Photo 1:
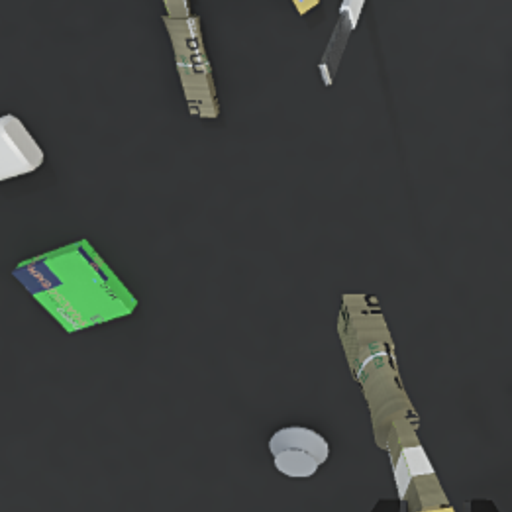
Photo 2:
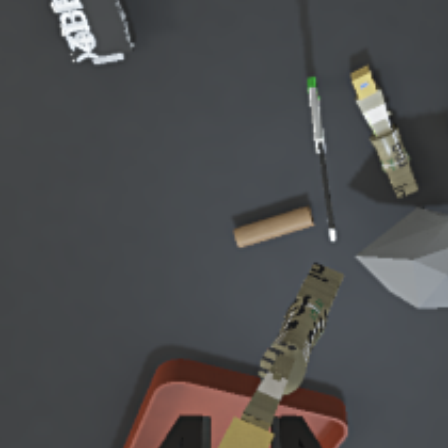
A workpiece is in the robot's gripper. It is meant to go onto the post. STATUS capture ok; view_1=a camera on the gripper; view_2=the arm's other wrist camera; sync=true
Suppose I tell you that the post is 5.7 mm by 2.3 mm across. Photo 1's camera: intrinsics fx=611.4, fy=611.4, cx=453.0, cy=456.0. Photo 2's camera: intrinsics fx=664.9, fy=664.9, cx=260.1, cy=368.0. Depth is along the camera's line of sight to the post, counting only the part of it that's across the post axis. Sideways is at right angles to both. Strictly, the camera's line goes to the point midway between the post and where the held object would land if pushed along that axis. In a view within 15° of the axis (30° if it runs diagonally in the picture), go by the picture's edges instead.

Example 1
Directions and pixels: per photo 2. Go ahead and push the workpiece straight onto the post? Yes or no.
No. Swing the workpiece's rear end 15.9° to the right and 14.4° away from the viewer, pivoting on its leading end. Twist it 26.8° anticlockwise, as seen from its rear end. Shift the workpiece 5.4 mm to the right and 37.7 mm away from the viewer. Then guide it straight on.
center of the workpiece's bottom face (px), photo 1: (355, 311)
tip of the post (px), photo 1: (325, 75)
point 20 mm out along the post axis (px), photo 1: (316, 98)
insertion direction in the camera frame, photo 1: [-0.01, -0.74, 0.67]
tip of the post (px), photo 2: (332, 235)
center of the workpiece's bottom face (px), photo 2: (322, 285)
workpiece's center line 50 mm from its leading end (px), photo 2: (271, 393)
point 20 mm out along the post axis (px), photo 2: (337, 267)
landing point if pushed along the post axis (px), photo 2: (307, 151)
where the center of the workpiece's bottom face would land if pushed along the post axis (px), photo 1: (375, 192)
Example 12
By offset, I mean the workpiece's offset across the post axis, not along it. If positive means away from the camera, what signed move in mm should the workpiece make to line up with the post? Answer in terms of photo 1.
-29.4 mm
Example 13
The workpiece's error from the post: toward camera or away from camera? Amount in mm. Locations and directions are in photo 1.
Away from camera, 29.4 mm.
